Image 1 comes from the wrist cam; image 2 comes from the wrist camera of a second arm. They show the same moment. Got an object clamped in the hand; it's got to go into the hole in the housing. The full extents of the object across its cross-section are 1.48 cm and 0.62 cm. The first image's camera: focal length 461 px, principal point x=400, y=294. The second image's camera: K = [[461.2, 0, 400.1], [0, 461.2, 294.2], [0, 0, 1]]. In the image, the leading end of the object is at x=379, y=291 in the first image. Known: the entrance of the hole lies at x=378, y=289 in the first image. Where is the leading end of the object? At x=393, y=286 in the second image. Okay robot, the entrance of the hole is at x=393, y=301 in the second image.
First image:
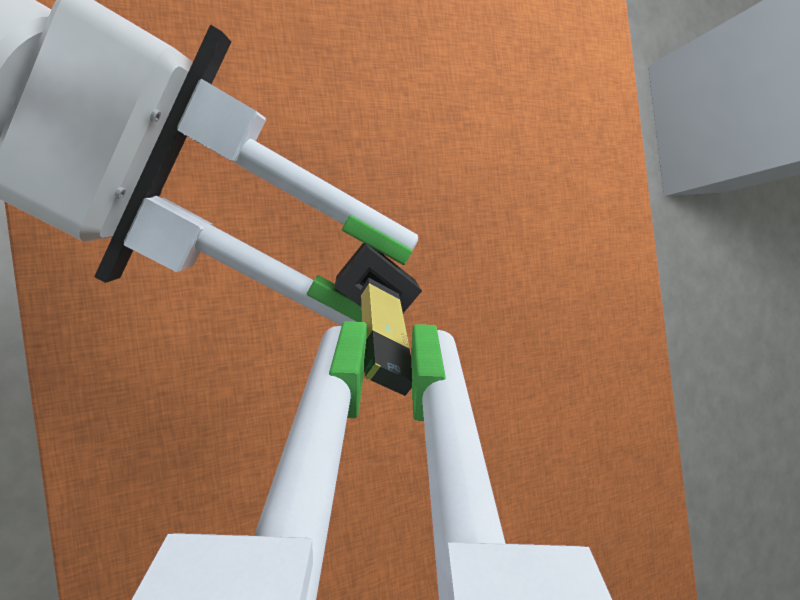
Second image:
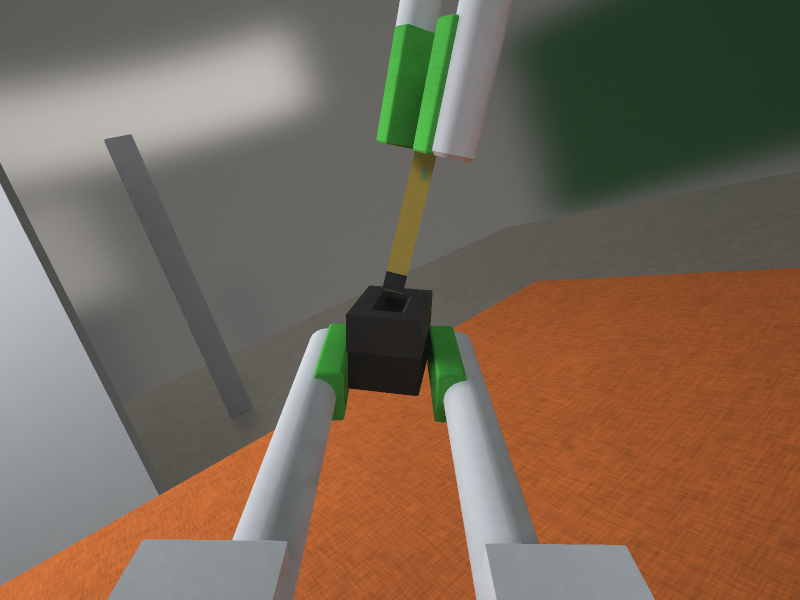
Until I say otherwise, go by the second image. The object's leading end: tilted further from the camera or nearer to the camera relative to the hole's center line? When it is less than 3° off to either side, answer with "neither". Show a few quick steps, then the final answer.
If it were straight, the object would be seen about 73° from end-on
It's seen about 80° from end-on
Its back end leans 80 - 73 = 7° further from the camera, so its leading end points nearer to the camera
Answer: nearer
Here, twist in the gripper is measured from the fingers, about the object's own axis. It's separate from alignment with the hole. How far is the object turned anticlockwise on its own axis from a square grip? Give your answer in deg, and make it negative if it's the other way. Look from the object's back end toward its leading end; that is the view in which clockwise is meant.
-30
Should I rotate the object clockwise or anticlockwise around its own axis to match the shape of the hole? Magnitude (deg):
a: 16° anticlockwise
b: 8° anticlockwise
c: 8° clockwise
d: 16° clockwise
c
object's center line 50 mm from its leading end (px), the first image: x=388, y=361
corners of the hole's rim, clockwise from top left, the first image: x=369, y=271, x=398, y=293, x=387, y=306, x=359, y=284
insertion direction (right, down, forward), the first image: [-0.10, -0.25, 0.96]
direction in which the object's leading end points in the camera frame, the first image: [-0.09, -0.46, 0.88]
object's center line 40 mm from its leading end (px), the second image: x=424, y=156
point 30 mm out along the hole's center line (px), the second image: x=396, y=204
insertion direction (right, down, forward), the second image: [-0.04, 0.95, 0.30]
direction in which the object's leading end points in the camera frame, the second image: [-0.23, 0.95, 0.19]
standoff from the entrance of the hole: 4.7 mm
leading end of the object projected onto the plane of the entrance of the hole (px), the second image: x=392, y=301
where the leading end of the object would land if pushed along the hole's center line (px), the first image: x=379, y=288
